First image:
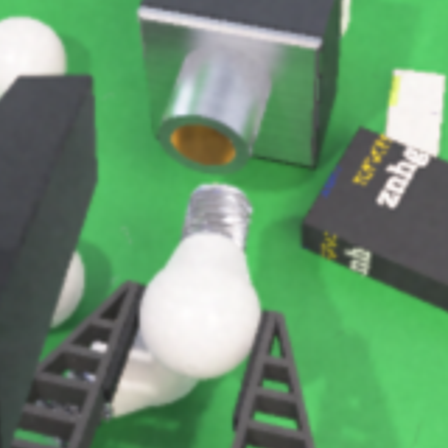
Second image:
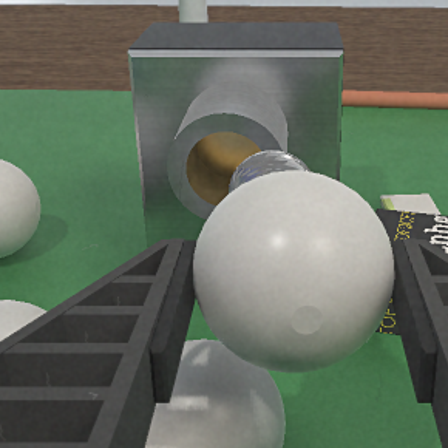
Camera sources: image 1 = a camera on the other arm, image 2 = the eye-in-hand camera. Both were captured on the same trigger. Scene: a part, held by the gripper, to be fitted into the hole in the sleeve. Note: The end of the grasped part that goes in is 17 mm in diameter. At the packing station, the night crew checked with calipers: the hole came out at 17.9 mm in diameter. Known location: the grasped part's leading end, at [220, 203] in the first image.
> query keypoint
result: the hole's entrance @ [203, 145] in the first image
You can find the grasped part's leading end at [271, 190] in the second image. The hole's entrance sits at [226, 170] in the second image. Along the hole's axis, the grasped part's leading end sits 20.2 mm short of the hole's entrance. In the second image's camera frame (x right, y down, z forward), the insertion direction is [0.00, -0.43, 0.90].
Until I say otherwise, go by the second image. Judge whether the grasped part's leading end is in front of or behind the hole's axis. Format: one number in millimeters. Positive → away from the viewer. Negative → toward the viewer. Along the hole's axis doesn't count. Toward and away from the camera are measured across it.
-5.8
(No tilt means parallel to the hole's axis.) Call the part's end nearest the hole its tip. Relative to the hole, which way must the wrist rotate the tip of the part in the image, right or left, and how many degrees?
Right, 6 degrees
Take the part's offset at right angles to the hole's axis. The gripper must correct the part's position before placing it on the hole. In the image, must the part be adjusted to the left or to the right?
To the left
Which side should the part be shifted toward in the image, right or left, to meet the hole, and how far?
Left, 9.6 mm
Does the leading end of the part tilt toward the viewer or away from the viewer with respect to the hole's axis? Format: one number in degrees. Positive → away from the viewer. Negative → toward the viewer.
+6
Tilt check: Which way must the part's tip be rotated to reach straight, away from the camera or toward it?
The tip must be rotated 6° toward the camera.
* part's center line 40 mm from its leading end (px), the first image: [197, 333]
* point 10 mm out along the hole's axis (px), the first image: [193, 173]
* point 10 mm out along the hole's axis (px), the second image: [222, 188]
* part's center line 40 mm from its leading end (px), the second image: [297, 284]
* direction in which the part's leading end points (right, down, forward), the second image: [-0.12, -0.36, 0.92]
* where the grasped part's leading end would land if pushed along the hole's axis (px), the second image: [274, 153]
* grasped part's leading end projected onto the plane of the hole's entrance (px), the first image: [240, 143]
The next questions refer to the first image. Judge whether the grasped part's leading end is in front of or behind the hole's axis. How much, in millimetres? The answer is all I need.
in front, 6.3 mm
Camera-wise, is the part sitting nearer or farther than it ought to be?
nearer
